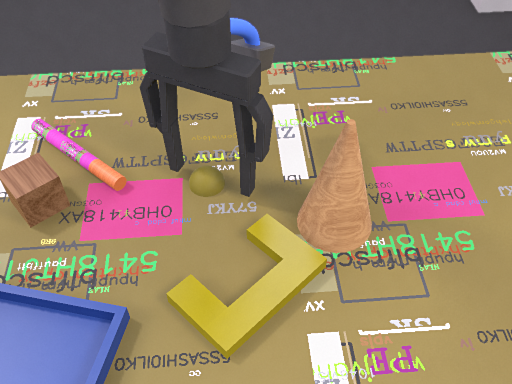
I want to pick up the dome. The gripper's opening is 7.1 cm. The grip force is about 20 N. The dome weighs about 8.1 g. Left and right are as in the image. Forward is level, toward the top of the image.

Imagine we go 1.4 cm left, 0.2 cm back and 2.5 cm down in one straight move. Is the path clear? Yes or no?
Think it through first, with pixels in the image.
Path of the gripper's tip: (211, 178) to (199, 196)
Height above the table: 0.9 cm to -1.6 cm
After 1.1 cm, a finger hits the table at (235, 200).
Answer: No
